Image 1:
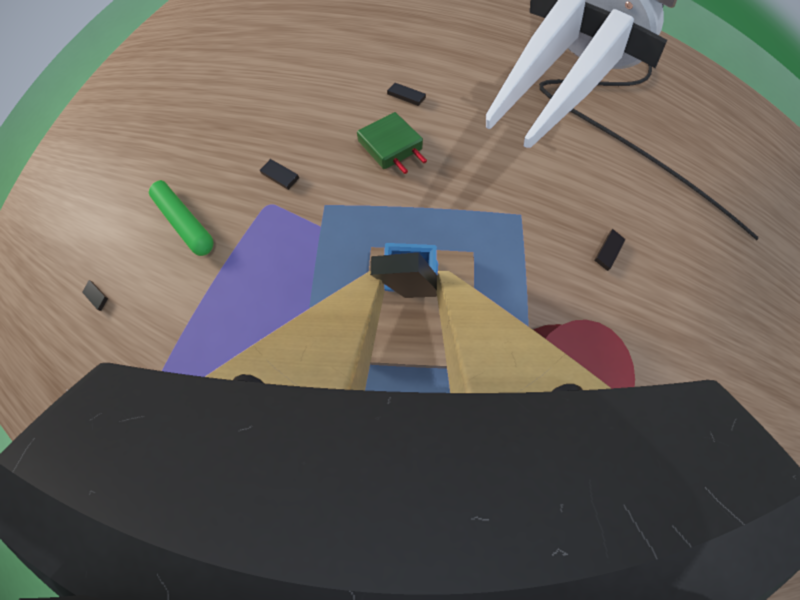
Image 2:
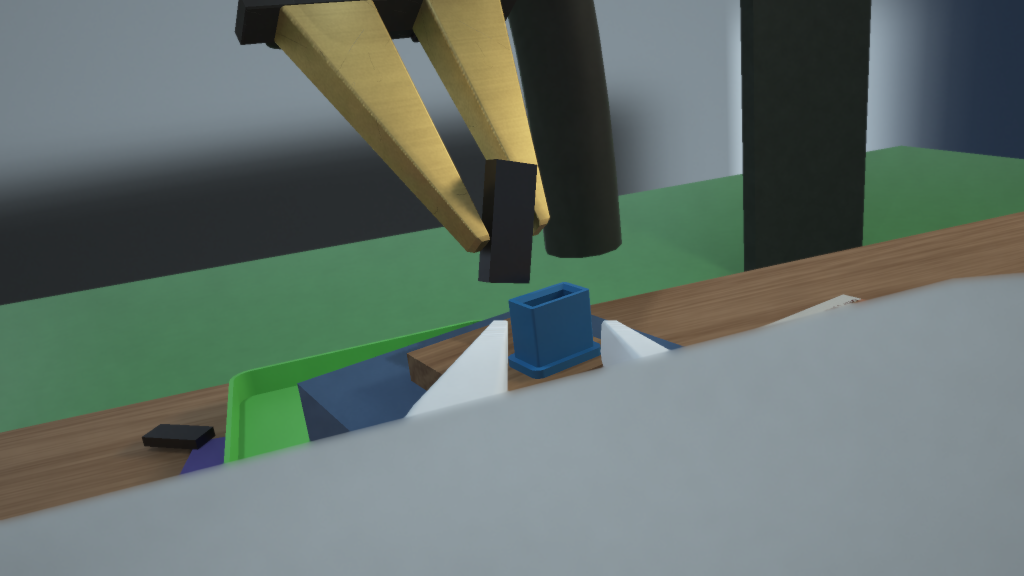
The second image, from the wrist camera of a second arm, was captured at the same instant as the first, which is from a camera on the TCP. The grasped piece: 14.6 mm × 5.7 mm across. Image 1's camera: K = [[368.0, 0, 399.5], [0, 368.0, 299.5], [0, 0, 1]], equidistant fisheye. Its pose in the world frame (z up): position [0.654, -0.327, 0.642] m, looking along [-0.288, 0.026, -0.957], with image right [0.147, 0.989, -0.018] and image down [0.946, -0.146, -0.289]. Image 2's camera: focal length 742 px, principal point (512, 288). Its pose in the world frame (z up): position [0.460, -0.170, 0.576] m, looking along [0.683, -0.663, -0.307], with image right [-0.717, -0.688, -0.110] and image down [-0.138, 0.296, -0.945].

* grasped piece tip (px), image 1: (423, 289)
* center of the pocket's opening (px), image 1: (410, 257)
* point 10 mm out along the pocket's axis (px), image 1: (410, 246)
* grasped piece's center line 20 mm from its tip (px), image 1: (408, 276)
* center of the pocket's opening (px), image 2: (548, 294)
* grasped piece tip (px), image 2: (504, 282)
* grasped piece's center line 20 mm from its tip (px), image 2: (508, 214)
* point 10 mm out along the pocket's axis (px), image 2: (545, 261)
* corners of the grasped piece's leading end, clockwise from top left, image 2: (478, 281), (518, 281), (529, 283), (488, 282)
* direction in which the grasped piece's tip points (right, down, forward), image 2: [-0.06, 1.00, 0.07]
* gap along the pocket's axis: 2.5 mm
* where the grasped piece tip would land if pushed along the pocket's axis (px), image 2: (504, 290)
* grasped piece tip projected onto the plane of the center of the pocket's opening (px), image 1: (423, 291)

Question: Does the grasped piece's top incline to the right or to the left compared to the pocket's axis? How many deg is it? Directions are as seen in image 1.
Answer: 16° left

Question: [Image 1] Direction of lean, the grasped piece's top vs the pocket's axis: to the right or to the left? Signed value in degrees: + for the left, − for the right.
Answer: +16

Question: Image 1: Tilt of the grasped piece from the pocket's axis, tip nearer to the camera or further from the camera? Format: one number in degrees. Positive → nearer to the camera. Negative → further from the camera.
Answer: -7

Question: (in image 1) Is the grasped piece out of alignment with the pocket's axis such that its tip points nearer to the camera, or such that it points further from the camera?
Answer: further

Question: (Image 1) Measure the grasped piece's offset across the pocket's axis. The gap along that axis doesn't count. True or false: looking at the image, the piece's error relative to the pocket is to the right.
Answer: True

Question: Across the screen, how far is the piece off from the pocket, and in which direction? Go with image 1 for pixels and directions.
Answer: 6.0 mm to the right

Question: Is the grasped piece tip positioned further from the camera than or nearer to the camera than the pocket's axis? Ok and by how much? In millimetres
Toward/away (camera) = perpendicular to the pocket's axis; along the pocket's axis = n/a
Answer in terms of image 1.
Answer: 13.9 mm nearer

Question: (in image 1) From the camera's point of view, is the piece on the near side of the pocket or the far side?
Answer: The near side.

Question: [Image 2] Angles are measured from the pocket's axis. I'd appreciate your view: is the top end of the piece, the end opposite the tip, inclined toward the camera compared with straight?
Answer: No

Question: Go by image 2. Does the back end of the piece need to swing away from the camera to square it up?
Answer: No

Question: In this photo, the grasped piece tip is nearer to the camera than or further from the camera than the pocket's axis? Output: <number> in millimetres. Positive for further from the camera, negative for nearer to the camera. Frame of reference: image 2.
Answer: +8.6

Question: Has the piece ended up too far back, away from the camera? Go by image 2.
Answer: Yes
